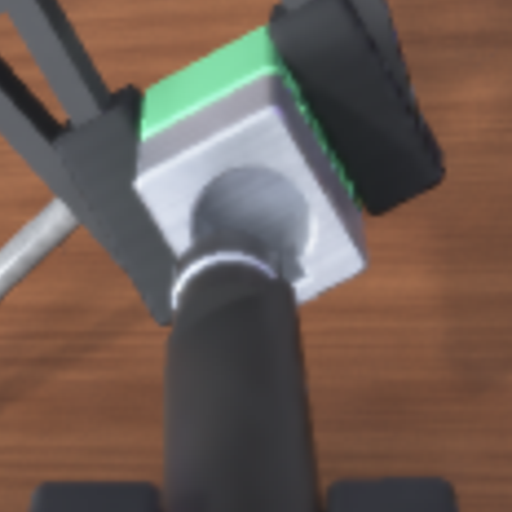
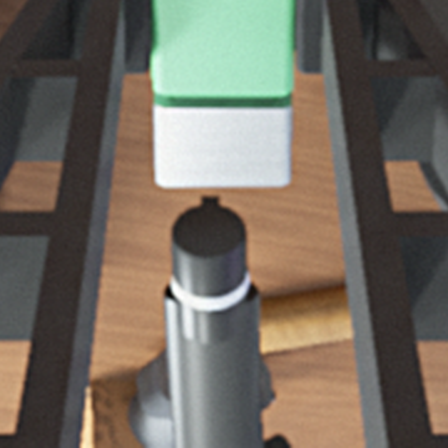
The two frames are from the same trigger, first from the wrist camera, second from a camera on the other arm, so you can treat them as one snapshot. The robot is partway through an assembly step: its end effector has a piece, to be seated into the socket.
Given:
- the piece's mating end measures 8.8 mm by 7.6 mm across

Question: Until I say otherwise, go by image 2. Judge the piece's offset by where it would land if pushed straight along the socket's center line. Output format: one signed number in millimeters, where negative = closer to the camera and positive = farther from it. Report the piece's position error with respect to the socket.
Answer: -1.0

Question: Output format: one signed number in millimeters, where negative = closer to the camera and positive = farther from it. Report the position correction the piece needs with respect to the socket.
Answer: 1.0

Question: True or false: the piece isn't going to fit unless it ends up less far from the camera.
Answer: False

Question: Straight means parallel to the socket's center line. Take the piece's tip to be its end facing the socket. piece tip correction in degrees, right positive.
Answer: 2

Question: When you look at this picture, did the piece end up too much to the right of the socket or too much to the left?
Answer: left

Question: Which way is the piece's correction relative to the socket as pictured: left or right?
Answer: Right

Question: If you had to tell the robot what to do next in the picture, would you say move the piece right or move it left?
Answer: I'd say move it right.
